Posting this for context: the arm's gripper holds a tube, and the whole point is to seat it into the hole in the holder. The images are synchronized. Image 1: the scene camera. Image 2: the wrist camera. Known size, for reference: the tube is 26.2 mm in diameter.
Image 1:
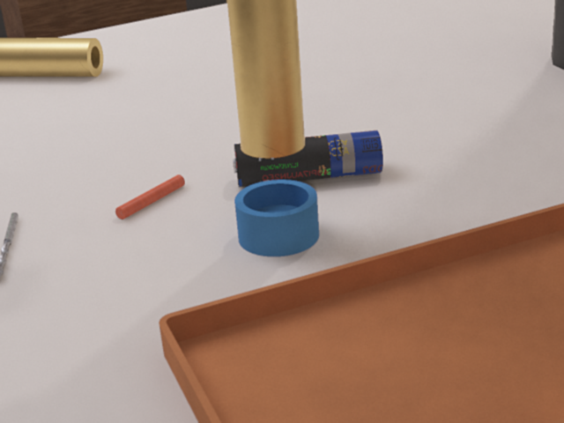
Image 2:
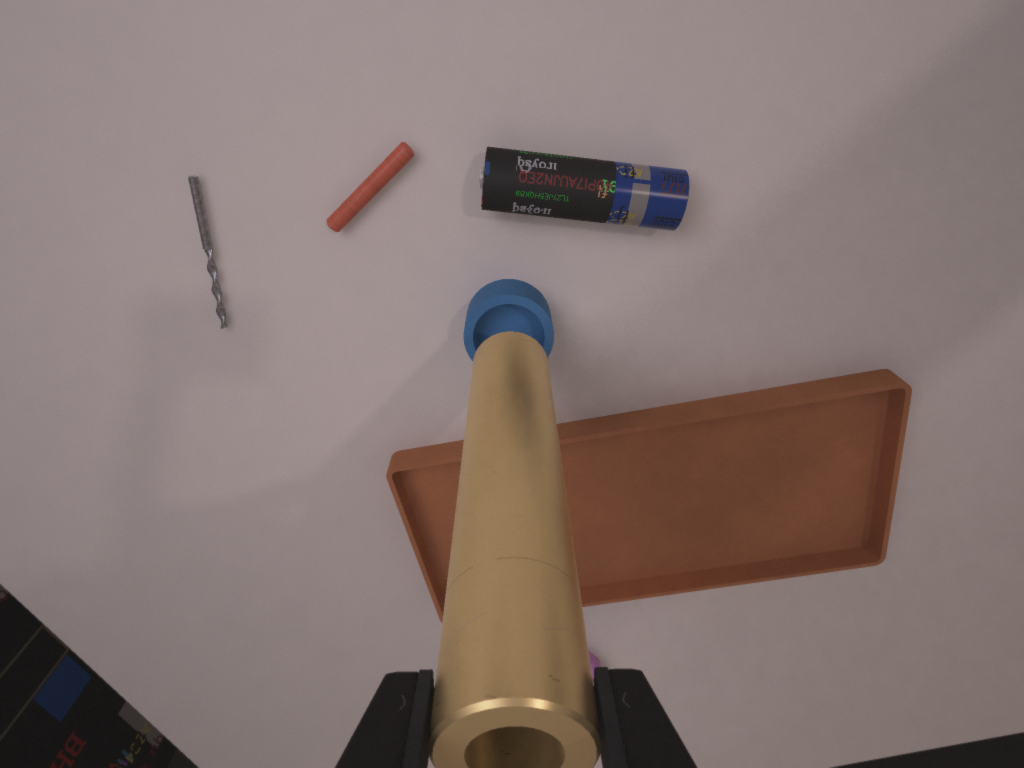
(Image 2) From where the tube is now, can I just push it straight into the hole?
Yes. It's lined up and straight, so guide it straight in.
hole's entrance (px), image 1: [275, 197]
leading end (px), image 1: [272, 145]
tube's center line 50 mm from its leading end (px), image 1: [263, 23]
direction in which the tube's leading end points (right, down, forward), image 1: [0.07, 0.89, 0.45]
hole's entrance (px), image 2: [508, 337]
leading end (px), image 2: [510, 366]
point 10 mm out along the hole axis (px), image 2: [508, 348]
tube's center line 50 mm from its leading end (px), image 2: [511, 448]
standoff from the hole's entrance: 2.38 cm
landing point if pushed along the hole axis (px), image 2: [510, 338]
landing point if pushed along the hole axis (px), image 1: [276, 197]
